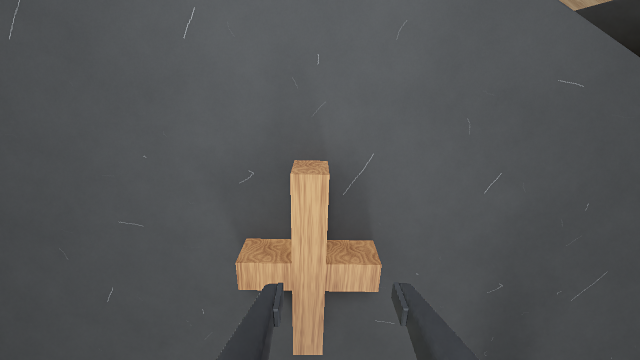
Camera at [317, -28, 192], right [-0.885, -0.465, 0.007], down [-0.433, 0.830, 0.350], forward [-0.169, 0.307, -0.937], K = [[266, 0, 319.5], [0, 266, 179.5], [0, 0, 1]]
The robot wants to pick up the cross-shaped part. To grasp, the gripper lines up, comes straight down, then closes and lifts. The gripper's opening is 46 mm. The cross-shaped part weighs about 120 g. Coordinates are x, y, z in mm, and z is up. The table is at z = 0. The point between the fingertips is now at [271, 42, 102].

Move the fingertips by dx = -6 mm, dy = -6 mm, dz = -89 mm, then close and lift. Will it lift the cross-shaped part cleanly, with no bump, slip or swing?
No.
